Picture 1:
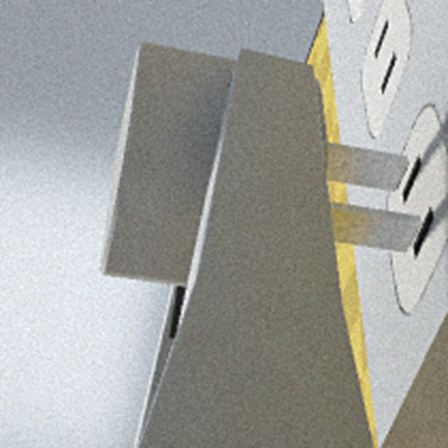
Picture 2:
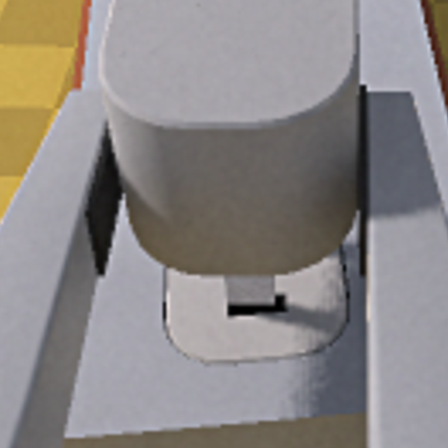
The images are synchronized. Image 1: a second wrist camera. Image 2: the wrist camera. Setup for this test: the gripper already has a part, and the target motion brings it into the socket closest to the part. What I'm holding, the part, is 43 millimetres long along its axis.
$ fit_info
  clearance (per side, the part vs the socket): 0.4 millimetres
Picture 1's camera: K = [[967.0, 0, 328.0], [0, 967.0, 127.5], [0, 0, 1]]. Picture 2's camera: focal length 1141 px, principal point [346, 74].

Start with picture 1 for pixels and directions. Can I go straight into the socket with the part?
No. Turn the part 6° anticlockwise, as seen from its tail end. Then guide it straight in.
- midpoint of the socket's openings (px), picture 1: [417, 205]
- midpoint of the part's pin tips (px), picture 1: [408, 203]
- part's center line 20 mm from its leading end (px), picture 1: [278, 182]
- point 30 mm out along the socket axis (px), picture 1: [219, 166]
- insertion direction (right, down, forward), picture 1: [0.96, 0.20, 0.21]
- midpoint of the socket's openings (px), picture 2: [255, 267]
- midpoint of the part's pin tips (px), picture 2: [254, 261]
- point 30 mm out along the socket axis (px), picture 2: [241, 106]
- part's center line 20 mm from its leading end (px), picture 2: [245, 162]
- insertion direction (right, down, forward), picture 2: [0.00, 0.75, 0.66]
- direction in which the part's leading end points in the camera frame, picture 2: [0.00, 0.73, 0.69]
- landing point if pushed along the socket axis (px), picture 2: [255, 267]
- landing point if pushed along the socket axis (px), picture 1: [417, 205]

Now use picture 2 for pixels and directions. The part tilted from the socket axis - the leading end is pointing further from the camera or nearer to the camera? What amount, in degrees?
2° further

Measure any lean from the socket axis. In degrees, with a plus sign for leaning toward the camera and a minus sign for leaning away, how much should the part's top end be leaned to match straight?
-2°
